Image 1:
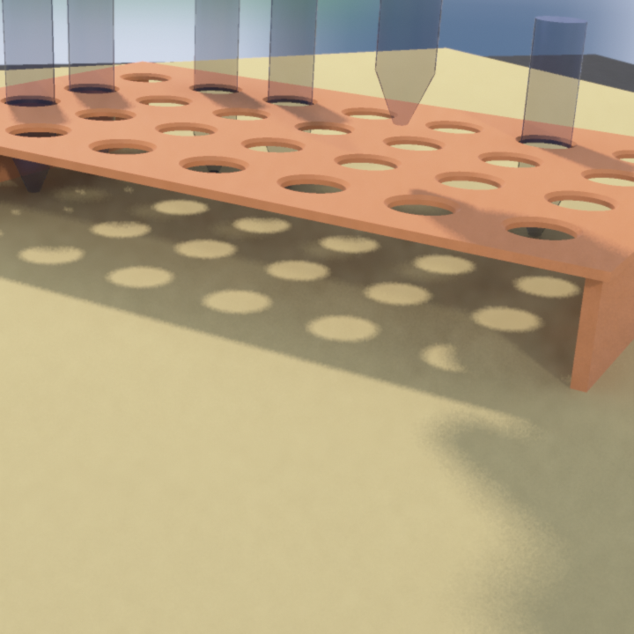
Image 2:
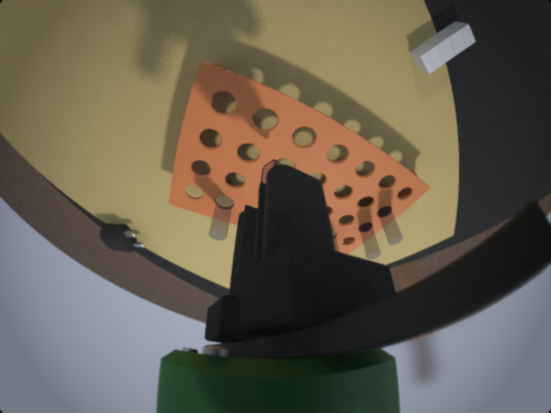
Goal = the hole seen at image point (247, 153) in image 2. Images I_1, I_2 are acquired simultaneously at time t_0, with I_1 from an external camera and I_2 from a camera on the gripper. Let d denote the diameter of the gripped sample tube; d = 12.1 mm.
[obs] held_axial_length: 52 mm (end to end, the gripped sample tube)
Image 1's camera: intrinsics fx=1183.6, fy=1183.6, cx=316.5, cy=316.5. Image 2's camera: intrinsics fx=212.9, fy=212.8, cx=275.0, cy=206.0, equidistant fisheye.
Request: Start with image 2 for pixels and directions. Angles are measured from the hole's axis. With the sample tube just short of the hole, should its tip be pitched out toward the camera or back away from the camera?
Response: Out toward the camera
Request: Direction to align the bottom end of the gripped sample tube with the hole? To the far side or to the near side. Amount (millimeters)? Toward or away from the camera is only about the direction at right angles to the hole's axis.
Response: 3.9 mm to the far side
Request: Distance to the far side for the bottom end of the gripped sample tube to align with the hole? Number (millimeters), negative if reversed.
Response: 3.9
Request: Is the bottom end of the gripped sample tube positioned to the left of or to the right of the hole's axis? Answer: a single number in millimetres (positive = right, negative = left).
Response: 15.1
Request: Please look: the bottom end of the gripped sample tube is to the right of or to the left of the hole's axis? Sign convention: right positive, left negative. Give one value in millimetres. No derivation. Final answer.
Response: 15.1
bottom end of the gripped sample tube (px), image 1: [400, 123]
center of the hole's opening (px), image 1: [470, 180]
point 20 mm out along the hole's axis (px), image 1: [479, 84]
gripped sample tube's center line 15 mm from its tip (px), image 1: [406, 50]
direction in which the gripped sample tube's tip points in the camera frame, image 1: [-0.05, 0.89, 0.46]
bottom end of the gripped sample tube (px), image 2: [274, 161]
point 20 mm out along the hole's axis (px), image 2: [244, 174]
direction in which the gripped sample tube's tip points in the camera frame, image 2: [0.01, -0.67, 0.75]
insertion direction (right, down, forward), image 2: [0.00, -0.74, 0.67]
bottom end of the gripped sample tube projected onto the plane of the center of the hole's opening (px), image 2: [274, 150]
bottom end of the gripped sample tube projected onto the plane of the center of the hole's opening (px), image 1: [396, 178]
